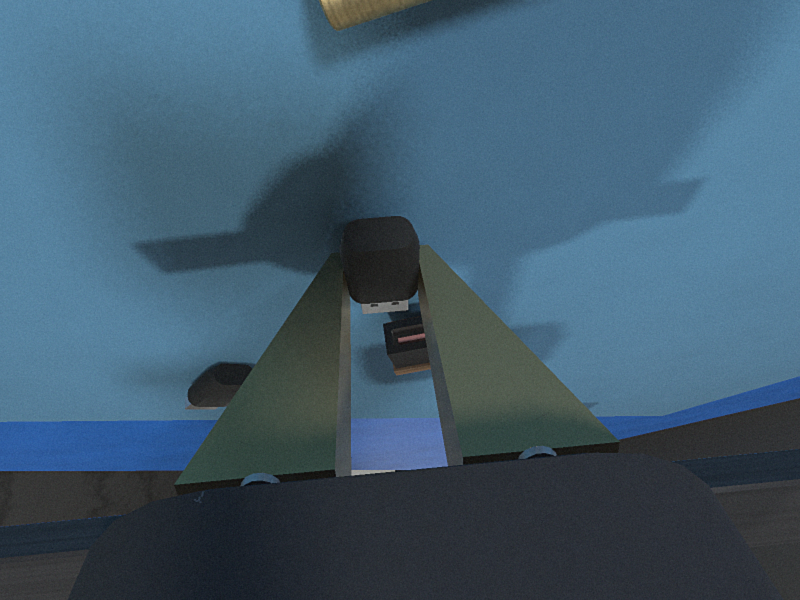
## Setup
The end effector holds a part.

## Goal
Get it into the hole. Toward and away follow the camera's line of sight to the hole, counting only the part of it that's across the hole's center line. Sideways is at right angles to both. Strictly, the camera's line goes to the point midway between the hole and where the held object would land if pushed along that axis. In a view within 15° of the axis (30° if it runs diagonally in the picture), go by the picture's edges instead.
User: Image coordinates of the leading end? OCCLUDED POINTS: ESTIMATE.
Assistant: (384, 304)
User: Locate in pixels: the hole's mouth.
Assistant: (413, 333)
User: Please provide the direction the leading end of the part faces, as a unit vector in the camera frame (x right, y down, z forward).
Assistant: [0.01, 0.38, 0.93]
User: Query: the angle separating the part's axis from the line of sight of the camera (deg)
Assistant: 22
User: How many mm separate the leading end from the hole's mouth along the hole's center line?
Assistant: 20.3 mm
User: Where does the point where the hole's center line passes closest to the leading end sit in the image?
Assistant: (402, 309)
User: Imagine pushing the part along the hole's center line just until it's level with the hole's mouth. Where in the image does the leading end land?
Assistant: (397, 328)
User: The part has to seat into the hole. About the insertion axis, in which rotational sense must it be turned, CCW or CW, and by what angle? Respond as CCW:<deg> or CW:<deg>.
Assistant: CCW:3
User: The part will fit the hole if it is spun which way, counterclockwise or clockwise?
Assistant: counterclockwise
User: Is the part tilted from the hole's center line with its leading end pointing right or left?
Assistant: Left
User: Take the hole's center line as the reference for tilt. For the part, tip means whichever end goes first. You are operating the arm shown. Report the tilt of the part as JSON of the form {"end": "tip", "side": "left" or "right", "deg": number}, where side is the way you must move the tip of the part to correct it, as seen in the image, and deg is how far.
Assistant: {"end": "tip", "side": "right", "deg": 8}
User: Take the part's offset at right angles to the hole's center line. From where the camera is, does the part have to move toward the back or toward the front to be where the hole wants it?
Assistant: front
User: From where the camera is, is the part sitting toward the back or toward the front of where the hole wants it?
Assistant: back
